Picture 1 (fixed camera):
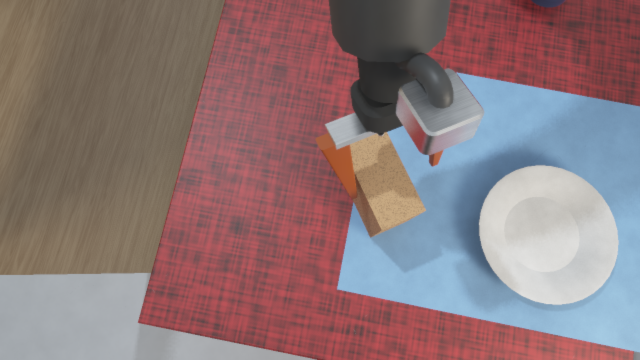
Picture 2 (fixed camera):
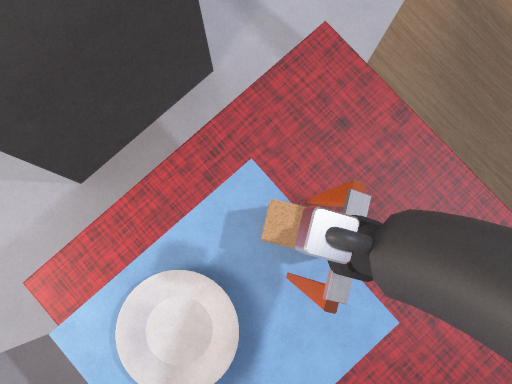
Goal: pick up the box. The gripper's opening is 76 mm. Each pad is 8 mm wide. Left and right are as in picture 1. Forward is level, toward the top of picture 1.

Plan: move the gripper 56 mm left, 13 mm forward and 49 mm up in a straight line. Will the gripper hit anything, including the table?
No.
